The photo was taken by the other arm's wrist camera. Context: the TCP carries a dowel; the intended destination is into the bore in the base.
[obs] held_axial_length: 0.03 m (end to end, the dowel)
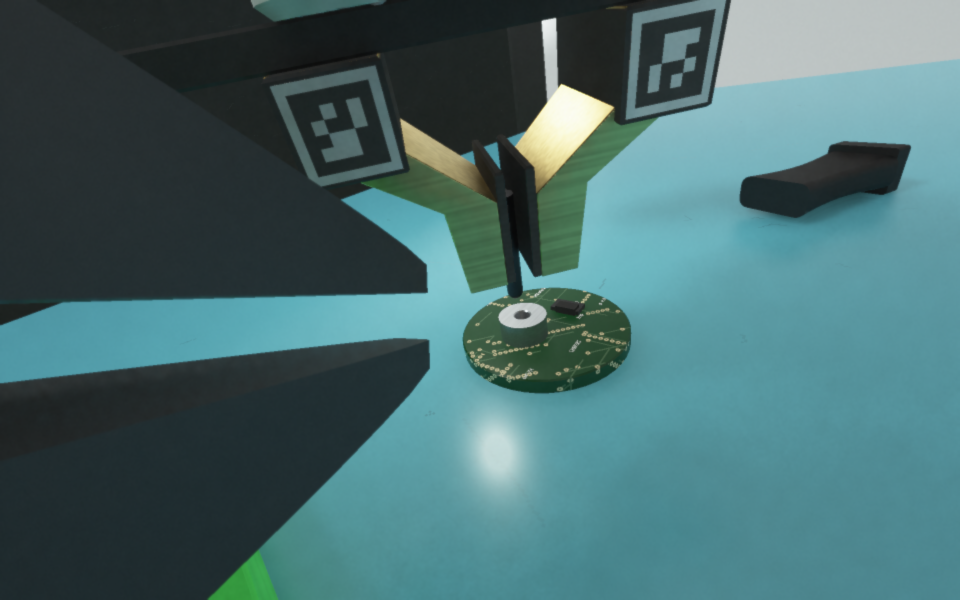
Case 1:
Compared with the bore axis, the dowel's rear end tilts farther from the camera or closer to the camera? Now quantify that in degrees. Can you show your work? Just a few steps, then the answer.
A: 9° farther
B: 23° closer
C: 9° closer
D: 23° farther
If it were straight, the dowel would be seen about 61° from end-on
It's seen about 52° from end-on
Its rear end leans 61 - 52 = 9° closer to the camera, so its tip points farther from the camera
Final answer: C
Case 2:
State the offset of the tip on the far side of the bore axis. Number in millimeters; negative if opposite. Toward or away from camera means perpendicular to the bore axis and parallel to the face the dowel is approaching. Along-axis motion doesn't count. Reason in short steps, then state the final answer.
Tip at [515, 296], bore at [522, 314]
Gap along the axis ≈ 10.5 mm
Pushed straight in, it lands at [520, 329]
Its miss has a component of 14.0 px closer to the camera
Scale that way ≈ 1.84 px/mm
Offset = 14.0 / 1.84 = 7.6 mm
Final answer: -7.6
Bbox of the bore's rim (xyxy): [514, 310, 530, 319]
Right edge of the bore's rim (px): [530, 313]
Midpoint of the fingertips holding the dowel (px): [511, 254]
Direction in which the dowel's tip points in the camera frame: [0.15, 0.78, 0.61]
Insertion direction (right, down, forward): [0.15, 0.87, 0.47]
